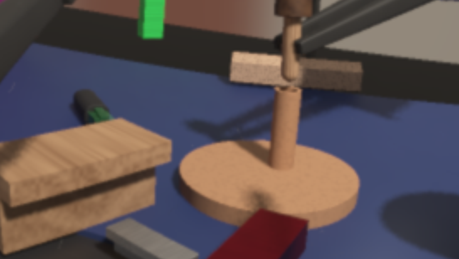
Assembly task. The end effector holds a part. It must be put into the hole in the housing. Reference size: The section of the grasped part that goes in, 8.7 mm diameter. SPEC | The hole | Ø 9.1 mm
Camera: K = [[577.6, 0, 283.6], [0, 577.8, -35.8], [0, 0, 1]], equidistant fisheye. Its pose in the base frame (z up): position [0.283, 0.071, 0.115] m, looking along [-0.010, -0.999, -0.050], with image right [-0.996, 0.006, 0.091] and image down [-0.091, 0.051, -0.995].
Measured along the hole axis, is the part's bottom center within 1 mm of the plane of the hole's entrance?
no

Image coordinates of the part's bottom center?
(289, 81)

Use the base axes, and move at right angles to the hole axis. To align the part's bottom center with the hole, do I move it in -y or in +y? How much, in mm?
Unclear from this view: probably between 10 mm -y and 3 mm +y. A closer look or another angle would help.

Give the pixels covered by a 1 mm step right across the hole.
2.1

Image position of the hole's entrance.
(288, 89)

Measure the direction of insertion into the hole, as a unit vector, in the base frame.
[0.00, 0.00, -1.00]

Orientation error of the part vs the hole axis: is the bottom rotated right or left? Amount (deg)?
right, 3°

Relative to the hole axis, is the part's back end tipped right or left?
left

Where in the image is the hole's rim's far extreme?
(288, 87)

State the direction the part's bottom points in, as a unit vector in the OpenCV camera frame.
[-0.05, 1.00, -0.02]

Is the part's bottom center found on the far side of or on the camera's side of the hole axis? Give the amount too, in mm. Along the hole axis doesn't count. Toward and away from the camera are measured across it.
Unclear from this view: somewhere between 3 mm to the camera's side and 11 mm to the far side. I'd look again from closer, or from another side.

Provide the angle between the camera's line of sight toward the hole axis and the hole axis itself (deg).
75°

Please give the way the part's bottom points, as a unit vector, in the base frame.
[-0.04, 0.07, -1.00]

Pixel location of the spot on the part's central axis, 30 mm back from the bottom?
(292, 19)

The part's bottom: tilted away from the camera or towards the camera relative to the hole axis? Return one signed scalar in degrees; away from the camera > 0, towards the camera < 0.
-4

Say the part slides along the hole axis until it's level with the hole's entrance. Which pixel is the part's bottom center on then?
(288, 89)

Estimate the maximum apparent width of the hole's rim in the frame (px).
19 px

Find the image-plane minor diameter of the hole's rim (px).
5 px

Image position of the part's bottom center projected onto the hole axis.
(288, 82)

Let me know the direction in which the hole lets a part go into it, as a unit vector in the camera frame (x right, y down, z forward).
[-0.09, 0.99, 0.05]

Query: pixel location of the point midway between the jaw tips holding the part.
(287, 46)

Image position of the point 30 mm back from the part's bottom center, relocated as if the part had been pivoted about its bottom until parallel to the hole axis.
(295, 19)
